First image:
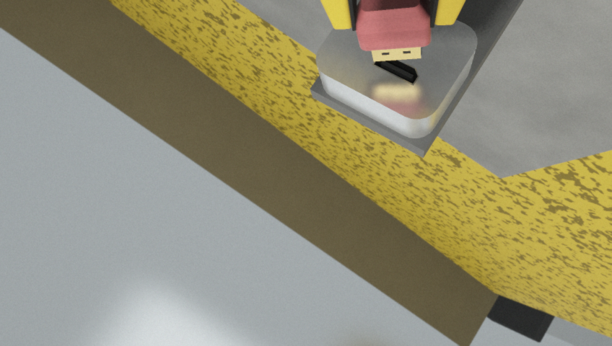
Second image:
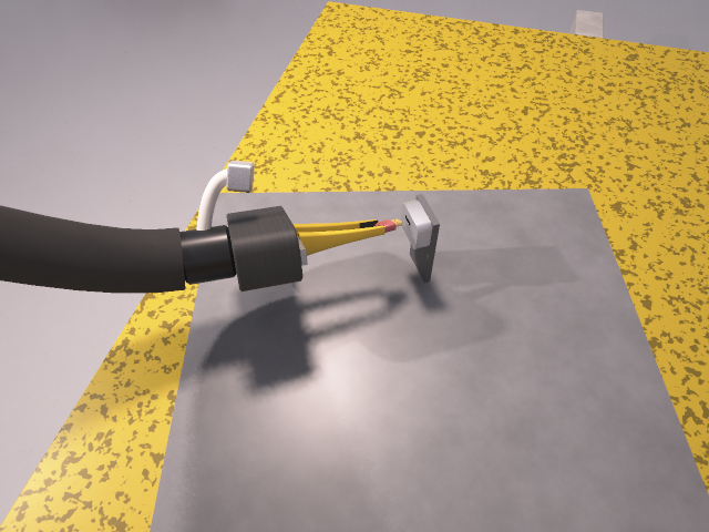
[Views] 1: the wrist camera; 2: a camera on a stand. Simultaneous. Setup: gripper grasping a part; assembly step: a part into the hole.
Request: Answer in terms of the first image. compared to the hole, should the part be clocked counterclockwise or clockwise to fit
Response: clockwise

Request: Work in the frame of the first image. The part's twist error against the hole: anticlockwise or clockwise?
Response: The twist error is anticlockwise.

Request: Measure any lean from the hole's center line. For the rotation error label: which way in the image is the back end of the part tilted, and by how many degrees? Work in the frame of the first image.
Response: Left, 4°

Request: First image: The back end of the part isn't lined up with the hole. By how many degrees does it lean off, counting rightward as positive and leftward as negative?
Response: -4°

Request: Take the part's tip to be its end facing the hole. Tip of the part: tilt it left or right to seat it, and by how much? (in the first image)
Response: Left by 4°
